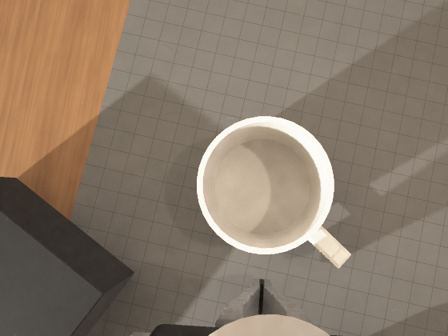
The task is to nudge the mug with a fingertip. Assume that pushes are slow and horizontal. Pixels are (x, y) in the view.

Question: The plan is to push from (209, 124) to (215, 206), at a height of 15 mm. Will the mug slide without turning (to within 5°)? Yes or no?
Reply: No
